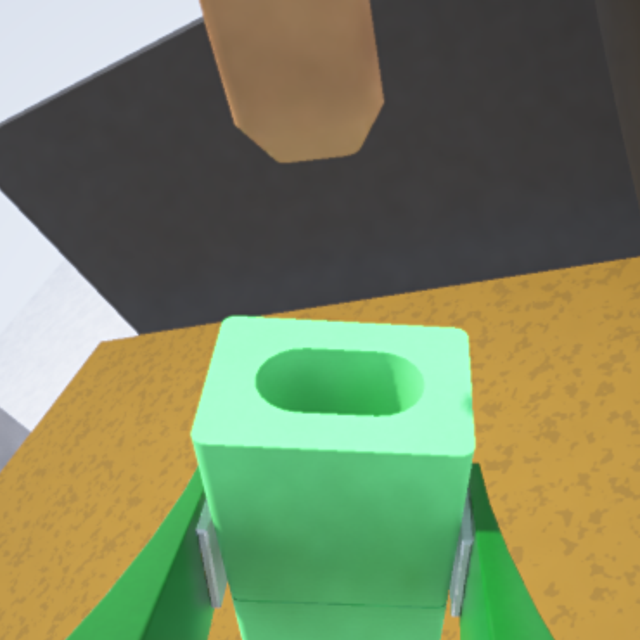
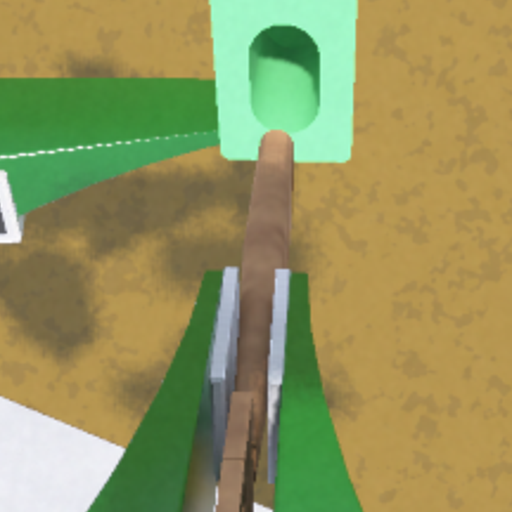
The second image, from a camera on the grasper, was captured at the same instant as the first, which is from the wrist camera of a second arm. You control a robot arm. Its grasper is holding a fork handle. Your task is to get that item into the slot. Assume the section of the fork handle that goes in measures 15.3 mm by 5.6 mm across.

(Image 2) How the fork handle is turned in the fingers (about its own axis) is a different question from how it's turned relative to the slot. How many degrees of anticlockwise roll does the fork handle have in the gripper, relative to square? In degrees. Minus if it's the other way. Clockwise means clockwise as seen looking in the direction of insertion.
0

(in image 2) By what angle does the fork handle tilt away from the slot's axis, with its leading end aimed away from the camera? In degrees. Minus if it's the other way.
11

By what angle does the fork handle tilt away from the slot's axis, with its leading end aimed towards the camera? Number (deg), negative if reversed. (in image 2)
-11

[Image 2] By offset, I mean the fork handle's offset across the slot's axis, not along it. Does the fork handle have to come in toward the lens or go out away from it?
out

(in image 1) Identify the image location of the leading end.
(317, 151)

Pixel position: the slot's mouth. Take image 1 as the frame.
(340, 380)

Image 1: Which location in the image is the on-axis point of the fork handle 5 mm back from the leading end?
(306, 100)

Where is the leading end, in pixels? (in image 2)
(277, 163)

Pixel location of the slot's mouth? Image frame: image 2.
(284, 81)

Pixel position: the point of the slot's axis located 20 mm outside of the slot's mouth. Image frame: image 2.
(278, 138)

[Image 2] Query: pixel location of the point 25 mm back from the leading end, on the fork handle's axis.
(269, 232)

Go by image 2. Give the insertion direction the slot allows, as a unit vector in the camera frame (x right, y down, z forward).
[0.02, -0.71, 0.71]

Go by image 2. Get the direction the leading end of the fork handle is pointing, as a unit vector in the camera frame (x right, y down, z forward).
[0.00, -0.56, 0.83]

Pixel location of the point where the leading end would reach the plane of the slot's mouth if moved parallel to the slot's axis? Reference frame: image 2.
(287, 72)

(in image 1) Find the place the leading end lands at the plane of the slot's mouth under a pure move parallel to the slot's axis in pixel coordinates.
(327, 377)
